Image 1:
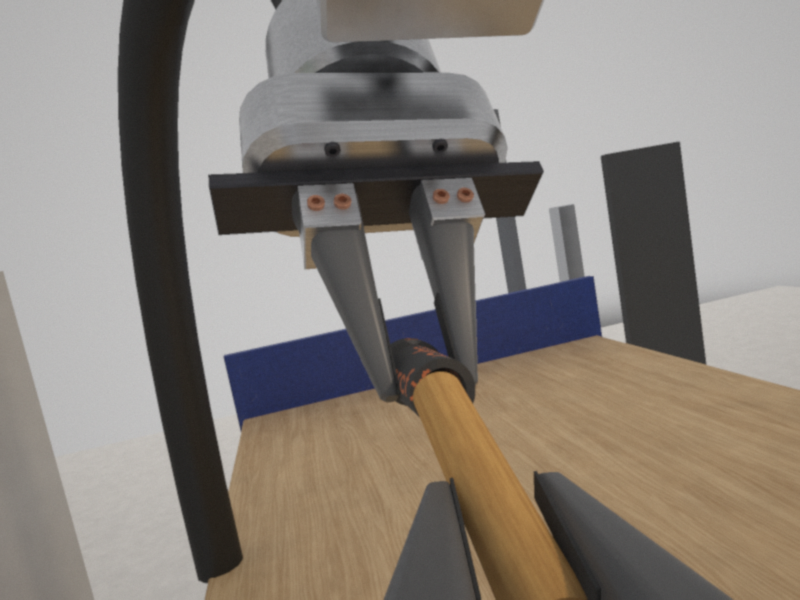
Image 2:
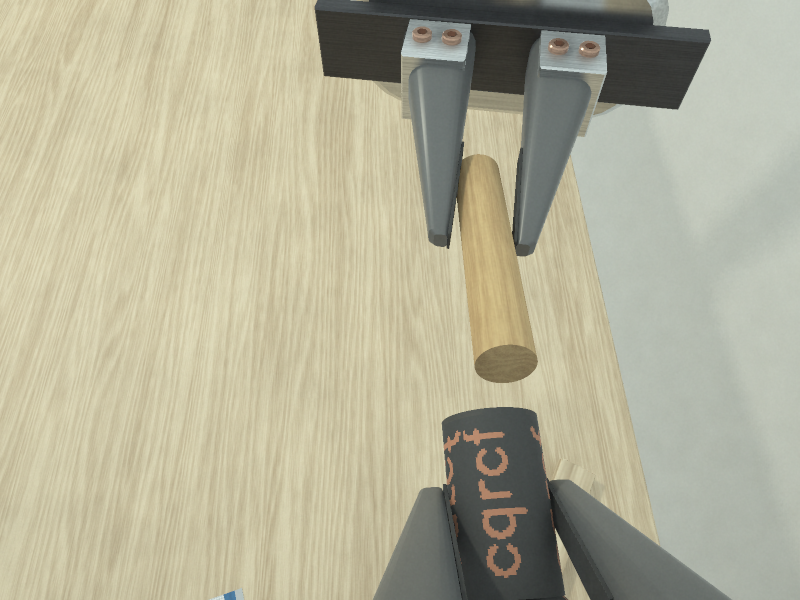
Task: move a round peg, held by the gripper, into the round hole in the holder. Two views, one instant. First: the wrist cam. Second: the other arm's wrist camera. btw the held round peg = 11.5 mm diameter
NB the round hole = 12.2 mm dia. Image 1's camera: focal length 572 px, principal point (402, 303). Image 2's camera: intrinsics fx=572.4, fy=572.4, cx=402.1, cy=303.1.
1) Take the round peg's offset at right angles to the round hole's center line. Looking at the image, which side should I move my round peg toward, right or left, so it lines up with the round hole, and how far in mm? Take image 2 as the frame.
Left, 4.3 mm
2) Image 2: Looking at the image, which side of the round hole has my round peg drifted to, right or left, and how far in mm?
Right, 4.3 mm
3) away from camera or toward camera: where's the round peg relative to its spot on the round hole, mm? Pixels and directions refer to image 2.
toward camera, 1.1 mm
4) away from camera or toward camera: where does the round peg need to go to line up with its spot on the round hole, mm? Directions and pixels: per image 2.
away from camera, 1.1 mm
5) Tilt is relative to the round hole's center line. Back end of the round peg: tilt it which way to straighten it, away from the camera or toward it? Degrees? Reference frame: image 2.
Toward the camera, 18°
